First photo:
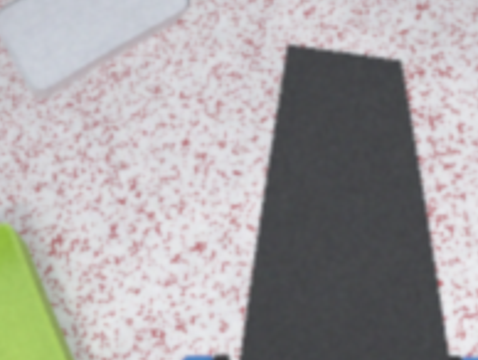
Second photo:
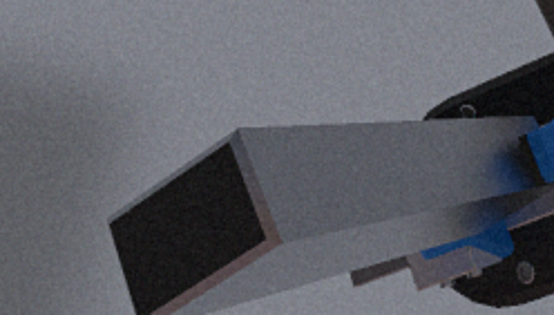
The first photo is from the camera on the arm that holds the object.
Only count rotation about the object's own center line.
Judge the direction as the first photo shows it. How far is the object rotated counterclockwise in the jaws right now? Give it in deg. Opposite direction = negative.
-8
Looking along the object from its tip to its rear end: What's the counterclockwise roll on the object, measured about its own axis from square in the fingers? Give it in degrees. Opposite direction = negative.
8
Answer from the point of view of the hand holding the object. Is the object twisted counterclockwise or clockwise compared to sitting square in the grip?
clockwise
